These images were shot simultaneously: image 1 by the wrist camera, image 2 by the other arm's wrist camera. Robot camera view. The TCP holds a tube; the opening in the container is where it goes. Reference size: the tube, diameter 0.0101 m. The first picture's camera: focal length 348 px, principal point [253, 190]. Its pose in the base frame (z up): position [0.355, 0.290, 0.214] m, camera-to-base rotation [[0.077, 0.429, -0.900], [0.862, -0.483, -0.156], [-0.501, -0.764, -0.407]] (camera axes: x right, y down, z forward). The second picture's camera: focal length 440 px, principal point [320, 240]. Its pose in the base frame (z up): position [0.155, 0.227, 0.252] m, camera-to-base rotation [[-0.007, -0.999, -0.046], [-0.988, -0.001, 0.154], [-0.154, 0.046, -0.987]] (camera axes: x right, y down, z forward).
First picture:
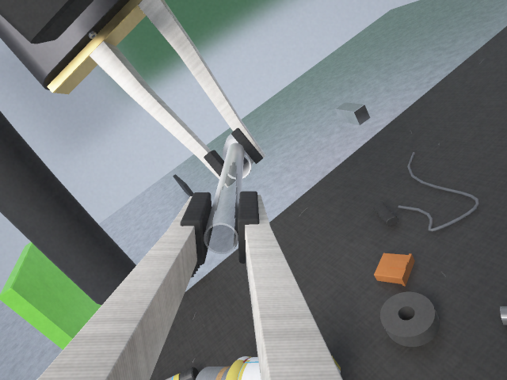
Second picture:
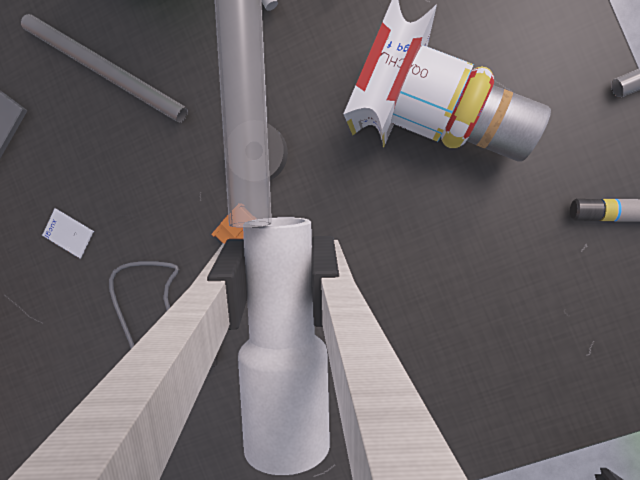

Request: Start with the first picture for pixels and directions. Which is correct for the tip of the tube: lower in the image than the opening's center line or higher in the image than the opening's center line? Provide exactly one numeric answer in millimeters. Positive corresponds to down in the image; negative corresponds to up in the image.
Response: -9.8
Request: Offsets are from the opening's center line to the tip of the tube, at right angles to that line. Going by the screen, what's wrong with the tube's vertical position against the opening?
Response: It's high
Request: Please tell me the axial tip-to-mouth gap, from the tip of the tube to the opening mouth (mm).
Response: 0.6 mm
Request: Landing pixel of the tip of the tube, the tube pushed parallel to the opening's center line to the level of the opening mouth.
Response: [236, 150]
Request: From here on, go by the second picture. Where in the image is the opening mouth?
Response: [277, 221]
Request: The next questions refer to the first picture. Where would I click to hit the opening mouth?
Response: [237, 166]
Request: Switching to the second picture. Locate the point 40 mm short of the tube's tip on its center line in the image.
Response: [240, 46]
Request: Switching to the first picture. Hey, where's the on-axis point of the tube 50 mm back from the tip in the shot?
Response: [232, 174]
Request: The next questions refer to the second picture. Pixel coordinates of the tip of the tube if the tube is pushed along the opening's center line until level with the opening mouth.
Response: [250, 226]
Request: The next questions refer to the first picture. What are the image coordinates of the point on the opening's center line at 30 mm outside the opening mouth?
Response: [235, 181]
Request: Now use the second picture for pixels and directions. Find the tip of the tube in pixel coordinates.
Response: [250, 224]
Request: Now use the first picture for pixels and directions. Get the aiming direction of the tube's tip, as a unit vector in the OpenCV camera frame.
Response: [-0.01, -0.32, 0.95]
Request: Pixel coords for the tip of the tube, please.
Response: [236, 151]
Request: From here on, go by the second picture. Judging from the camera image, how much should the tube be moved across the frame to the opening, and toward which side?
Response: 6.6 mm toward the right
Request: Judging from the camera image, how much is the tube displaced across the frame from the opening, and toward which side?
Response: 6.6 mm toward the left
